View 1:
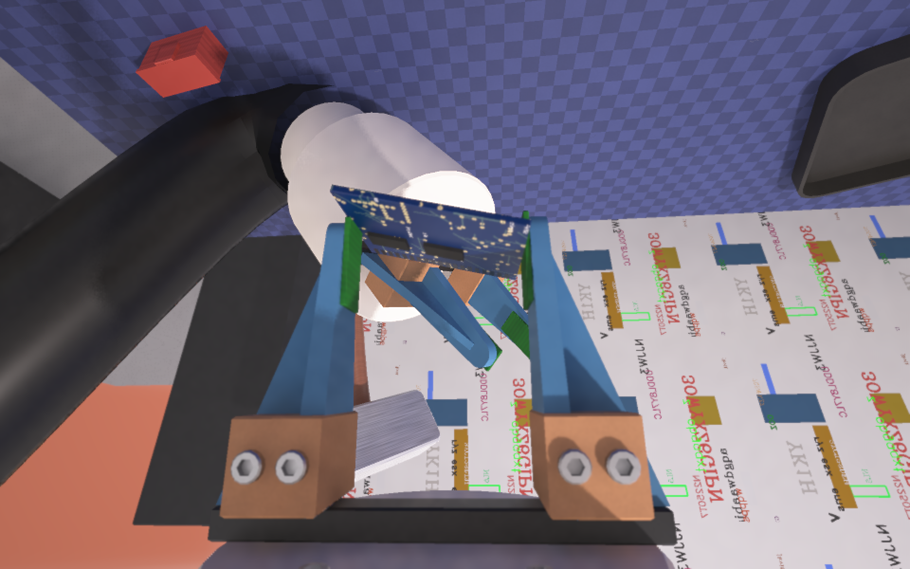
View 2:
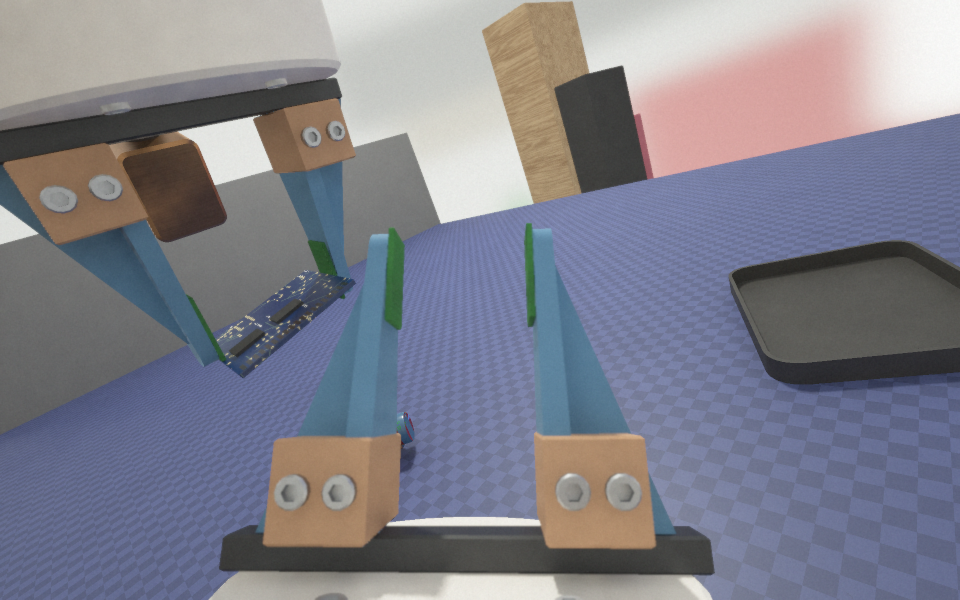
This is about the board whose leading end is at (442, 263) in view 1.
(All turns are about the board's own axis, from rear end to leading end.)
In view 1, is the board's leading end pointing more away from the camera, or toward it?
away
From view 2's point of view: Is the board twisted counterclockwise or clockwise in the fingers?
counterclockwise
